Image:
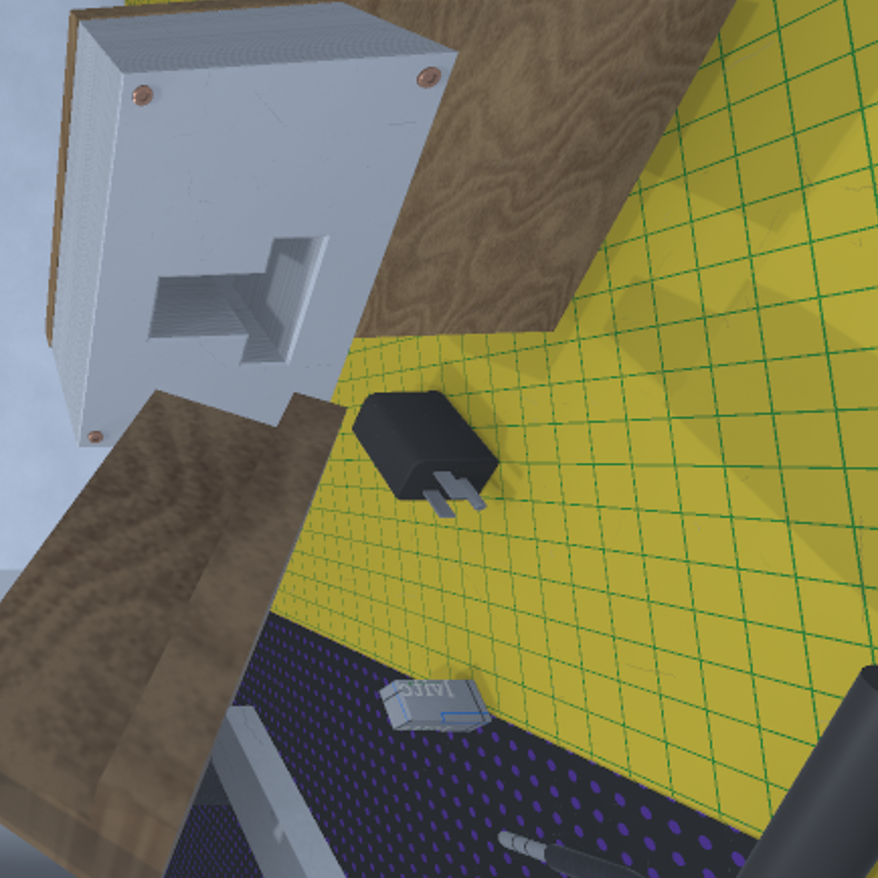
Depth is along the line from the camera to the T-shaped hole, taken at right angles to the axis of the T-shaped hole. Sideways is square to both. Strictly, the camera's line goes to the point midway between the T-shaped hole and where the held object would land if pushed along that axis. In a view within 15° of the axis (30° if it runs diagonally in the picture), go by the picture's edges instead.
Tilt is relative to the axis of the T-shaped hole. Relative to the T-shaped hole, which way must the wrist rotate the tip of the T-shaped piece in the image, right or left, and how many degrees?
Left, 28 degrees

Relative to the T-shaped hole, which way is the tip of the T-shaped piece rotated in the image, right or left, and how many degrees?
Right, 28 degrees

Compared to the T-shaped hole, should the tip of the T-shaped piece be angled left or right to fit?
Left.

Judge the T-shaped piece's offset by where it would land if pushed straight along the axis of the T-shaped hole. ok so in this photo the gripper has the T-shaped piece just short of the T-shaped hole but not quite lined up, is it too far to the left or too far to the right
too far to the left

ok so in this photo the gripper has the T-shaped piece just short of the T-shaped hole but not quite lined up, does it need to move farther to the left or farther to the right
farther to the right

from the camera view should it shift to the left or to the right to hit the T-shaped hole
to the right
